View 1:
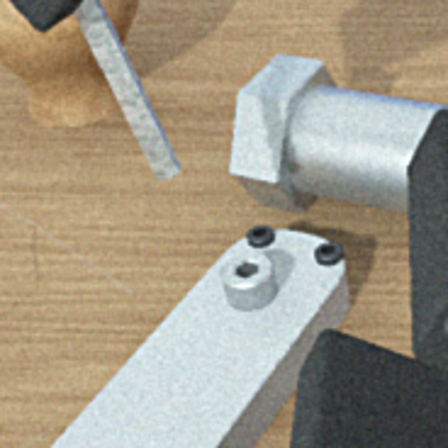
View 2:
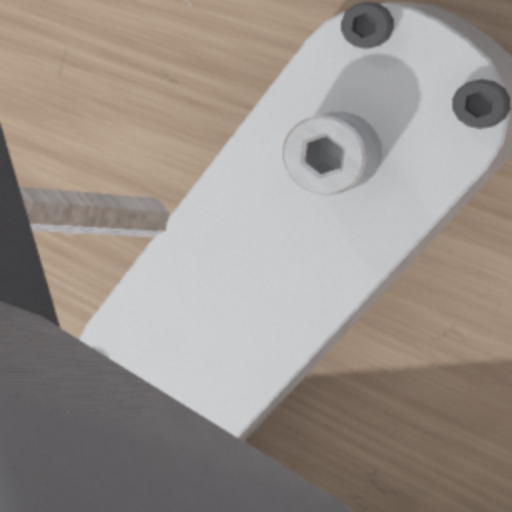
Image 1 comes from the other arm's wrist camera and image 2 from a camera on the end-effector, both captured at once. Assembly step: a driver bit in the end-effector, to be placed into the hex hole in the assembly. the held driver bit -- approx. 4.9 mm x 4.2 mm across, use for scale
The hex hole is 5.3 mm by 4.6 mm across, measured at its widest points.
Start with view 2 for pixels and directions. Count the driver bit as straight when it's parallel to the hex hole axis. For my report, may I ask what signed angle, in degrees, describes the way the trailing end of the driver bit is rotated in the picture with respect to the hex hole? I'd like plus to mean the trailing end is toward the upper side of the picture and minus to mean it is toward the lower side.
+13°
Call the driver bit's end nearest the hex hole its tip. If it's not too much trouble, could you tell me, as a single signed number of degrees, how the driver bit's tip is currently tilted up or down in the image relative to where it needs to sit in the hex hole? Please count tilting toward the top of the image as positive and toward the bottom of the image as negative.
-13°
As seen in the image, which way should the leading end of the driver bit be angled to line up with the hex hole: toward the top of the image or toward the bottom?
top
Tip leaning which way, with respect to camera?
Toward the camera.
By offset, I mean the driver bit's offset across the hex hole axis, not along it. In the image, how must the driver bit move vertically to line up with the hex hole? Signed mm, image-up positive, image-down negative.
+1.2 mm
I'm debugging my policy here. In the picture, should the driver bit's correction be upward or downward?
Upward
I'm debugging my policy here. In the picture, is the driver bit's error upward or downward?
Downward
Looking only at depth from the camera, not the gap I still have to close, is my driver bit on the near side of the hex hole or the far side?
It's on the far side.
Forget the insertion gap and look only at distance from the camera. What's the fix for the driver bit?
Move it toward the camera.
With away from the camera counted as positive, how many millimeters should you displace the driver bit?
-10.8 mm
